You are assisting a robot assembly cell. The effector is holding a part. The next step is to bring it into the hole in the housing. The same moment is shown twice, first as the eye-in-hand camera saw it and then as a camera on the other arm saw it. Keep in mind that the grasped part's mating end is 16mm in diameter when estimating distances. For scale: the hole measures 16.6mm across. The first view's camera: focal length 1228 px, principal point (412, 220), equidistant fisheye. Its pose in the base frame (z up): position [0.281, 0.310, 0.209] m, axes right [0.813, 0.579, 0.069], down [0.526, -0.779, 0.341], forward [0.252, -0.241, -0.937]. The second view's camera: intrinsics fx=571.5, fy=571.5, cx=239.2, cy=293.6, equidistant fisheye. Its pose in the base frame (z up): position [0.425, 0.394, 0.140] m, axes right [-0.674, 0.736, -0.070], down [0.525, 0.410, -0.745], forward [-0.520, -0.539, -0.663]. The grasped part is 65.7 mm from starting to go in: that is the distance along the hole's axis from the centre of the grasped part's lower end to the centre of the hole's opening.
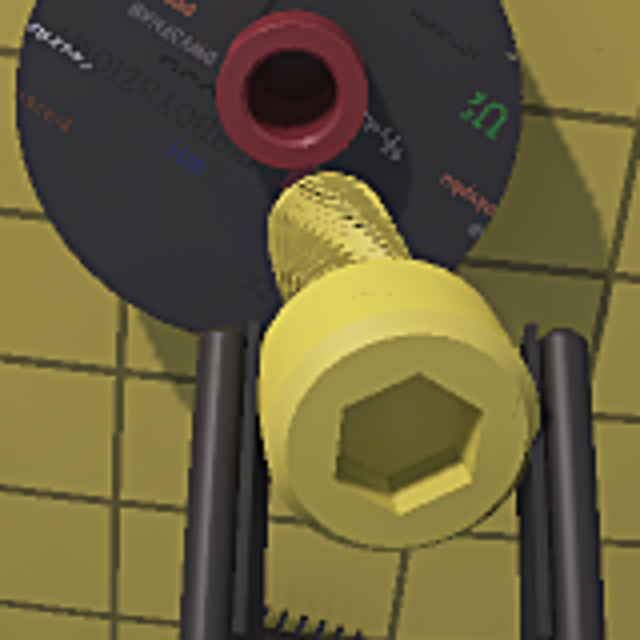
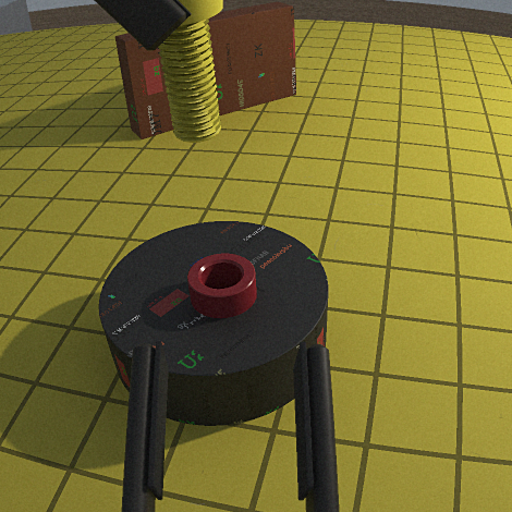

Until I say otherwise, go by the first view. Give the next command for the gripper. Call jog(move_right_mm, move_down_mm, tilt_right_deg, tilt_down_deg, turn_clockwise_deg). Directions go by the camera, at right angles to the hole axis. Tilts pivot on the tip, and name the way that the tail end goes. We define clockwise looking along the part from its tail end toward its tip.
jog(-6.0, -0.9, -7, 0, 0)
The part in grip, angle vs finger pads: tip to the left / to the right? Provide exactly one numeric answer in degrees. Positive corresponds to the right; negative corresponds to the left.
-10
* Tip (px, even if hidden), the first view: (327, 229)
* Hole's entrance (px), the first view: (292, 97)
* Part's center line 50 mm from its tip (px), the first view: (397, 416)
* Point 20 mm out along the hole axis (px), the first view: (289, 127)
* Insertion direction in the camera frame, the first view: [-0.07, -0.34, 0.94]
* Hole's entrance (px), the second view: (221, 273)
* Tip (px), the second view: (197, 130)
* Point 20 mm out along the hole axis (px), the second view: (216, 233)
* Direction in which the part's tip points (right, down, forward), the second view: [0.08, 0.66, 0.75]
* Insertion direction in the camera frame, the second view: [0.07, 0.75, 0.66]
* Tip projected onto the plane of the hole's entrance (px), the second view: (216, 283)
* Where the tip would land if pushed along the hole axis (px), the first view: (325, 101)
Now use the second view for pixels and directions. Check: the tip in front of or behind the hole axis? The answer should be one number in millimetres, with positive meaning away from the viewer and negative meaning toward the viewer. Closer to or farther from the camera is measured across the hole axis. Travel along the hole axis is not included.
-6
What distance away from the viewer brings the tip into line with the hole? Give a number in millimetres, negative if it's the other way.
6
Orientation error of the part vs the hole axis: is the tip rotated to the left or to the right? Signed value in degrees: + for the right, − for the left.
1
